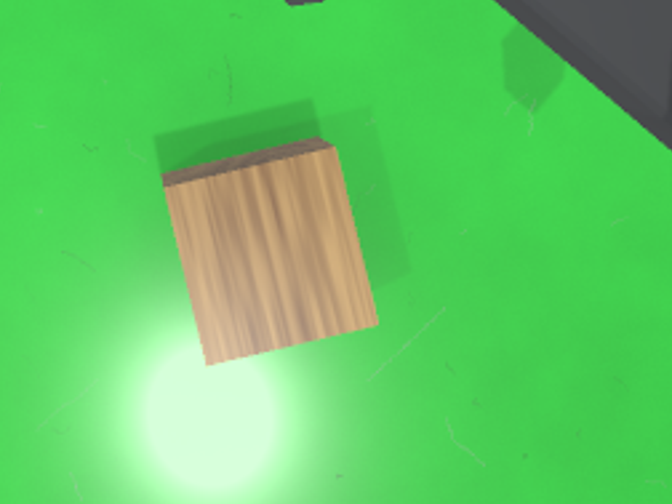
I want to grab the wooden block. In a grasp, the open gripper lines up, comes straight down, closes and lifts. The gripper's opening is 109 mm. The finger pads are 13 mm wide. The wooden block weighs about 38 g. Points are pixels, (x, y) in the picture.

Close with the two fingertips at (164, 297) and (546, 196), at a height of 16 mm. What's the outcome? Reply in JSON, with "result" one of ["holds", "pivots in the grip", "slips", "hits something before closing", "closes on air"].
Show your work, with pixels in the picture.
Way in: clear.
The fingers overlap it by 12 mm from their tips.
Width at the pads: 46 mm
Once gripped, the pads press on it head-on.
Weight: about 38 g
Center of mass: (264, 245), 6 mm horizontally from the middle of where it's gripped
The pads can hold that.
Answer: {"result": "holds"}
